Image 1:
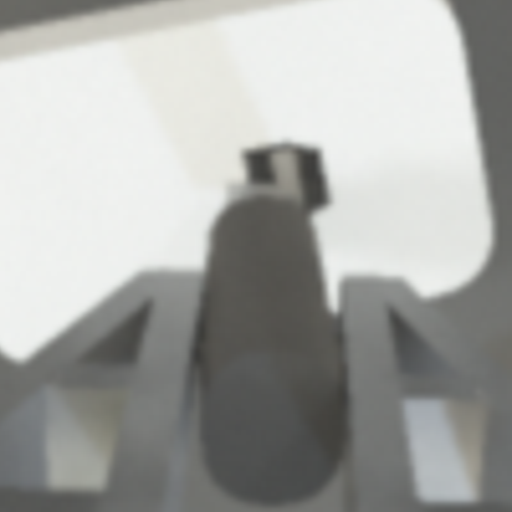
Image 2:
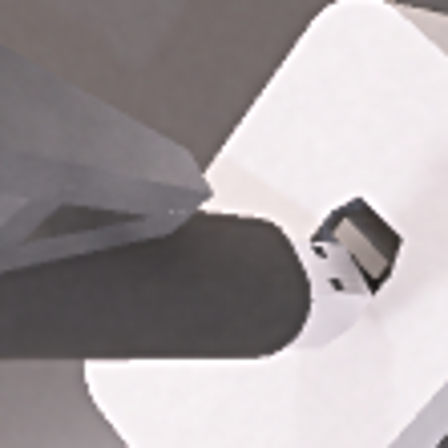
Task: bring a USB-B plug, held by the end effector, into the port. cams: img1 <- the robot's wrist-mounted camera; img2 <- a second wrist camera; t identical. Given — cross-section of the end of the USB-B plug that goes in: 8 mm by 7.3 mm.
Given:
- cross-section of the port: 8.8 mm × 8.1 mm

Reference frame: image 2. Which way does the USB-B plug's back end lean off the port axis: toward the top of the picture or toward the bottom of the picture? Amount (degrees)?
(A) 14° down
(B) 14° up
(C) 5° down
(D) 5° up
D
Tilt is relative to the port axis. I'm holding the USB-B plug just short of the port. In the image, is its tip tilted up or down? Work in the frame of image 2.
Down
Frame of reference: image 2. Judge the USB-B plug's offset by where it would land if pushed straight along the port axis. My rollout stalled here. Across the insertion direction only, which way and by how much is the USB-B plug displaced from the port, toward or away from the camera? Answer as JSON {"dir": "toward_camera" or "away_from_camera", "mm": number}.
{"dir": "away_from_camera", "mm": 1.0}
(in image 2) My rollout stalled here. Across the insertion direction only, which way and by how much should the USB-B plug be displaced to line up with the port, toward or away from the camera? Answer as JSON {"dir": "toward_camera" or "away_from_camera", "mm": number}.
{"dir": "toward_camera", "mm": 1.0}
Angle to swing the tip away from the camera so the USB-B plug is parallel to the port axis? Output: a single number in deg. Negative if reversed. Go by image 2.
1
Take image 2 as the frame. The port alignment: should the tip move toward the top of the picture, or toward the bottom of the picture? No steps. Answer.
Up
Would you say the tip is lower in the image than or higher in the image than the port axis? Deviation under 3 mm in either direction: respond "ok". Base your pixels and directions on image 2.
Lower
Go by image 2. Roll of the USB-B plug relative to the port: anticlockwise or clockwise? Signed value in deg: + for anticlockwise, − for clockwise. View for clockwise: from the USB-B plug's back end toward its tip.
-13
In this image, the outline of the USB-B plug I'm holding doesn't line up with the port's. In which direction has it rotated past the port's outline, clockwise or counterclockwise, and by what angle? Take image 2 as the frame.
Clockwise, 13°.
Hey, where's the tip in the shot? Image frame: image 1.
[259, 221]
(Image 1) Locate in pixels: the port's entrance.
[287, 183]
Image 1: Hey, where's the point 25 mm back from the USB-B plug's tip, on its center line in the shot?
[265, 300]
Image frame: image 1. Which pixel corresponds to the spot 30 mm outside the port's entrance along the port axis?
[288, 298]
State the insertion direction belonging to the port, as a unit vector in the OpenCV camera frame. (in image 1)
[-0.01, -0.34, 0.94]
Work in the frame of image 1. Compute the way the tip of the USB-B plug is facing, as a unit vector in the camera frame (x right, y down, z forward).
[-0.04, -0.27, 0.96]
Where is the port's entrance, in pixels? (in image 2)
[356, 248]
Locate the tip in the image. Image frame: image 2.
[331, 292]
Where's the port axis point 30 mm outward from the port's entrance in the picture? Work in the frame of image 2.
[166, 261]
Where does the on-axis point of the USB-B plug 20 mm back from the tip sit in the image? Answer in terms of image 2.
[203, 285]
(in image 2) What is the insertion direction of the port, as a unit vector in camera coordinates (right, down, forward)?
[0.66, -0.01, 0.75]
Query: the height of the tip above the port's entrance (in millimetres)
3.7
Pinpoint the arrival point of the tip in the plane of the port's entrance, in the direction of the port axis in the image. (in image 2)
[350, 289]
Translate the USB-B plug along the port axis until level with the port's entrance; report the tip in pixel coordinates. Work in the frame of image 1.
[260, 208]
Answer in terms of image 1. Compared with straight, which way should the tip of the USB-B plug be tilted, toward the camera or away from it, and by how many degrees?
Toward the camera, 5°
